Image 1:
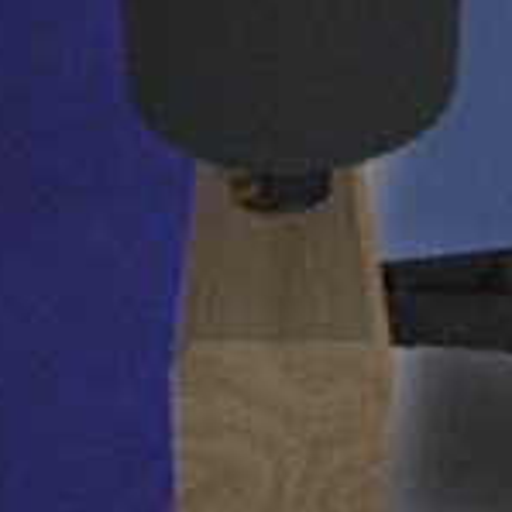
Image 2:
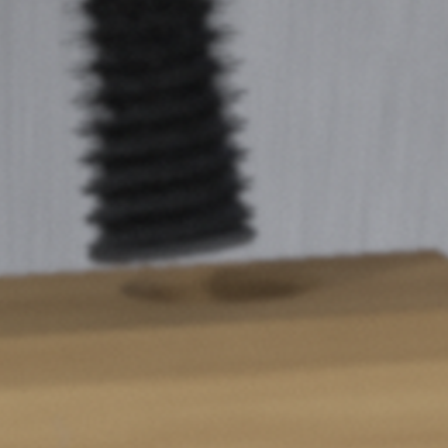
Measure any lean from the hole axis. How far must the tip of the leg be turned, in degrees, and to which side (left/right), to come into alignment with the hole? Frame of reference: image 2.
5 degrees, left
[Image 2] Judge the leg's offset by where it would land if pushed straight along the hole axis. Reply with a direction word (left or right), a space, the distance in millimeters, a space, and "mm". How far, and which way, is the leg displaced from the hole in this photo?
left 2.1 mm
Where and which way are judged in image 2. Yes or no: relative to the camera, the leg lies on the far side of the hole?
No
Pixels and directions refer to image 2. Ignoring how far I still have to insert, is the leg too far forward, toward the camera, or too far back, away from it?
It's too far forward.
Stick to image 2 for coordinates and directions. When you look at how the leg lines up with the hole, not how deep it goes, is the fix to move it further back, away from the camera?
Yes
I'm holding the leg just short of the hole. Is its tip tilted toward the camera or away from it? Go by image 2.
Toward the camera.
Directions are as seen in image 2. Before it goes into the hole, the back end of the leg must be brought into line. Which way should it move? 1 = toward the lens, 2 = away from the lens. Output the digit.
1
